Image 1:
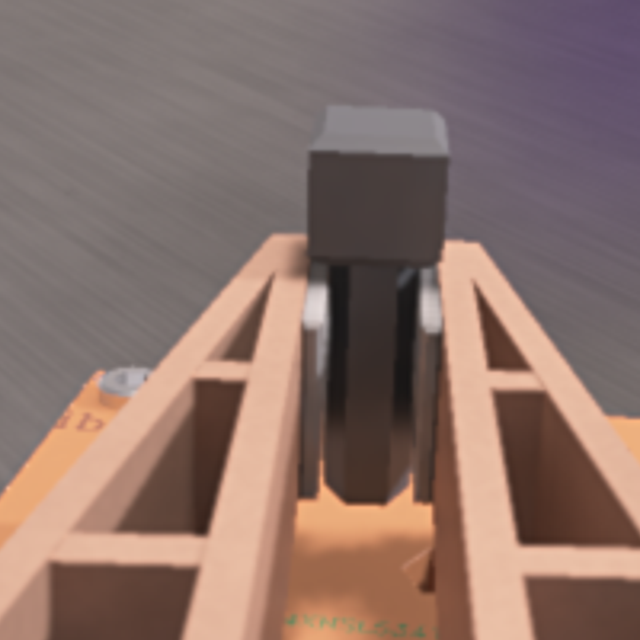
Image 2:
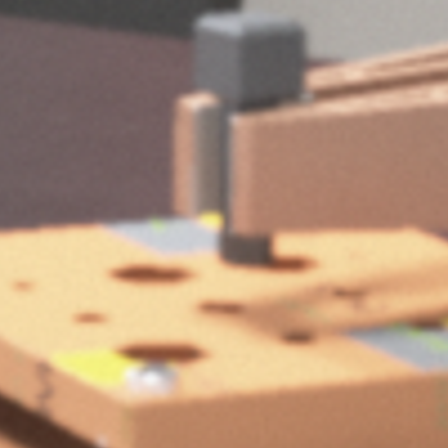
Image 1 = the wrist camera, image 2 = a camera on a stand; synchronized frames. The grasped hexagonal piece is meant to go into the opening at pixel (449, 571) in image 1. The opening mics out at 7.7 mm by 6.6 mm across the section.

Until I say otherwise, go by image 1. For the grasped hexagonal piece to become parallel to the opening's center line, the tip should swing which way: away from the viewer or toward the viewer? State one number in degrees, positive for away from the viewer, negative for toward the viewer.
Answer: 0
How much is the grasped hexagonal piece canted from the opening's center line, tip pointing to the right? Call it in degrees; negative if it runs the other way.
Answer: 0
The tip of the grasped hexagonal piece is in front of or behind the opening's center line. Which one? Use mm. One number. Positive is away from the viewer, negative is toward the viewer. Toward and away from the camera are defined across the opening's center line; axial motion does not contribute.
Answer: 1
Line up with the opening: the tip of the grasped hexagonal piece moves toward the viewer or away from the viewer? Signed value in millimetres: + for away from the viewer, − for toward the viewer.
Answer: -1
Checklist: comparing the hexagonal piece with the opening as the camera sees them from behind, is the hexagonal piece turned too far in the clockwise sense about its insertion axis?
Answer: No
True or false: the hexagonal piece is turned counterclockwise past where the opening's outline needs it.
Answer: True
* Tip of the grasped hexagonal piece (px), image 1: [366, 489]
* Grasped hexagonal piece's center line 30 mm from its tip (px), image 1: [379, 133]
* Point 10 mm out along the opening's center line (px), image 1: [456, 465]
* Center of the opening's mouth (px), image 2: [222, 306]
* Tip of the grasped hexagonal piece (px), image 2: [246, 265]
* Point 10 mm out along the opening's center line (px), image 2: [223, 228]
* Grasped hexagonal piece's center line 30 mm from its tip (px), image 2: [250, 25]
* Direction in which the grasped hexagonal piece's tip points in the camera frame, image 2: [-0.01, 0.99, 0.12]
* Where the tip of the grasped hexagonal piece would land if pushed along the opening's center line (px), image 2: [245, 318]
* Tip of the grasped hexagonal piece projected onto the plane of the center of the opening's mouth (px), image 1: [363, 560]
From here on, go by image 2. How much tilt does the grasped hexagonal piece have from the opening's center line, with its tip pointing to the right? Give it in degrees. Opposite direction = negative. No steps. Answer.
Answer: 0
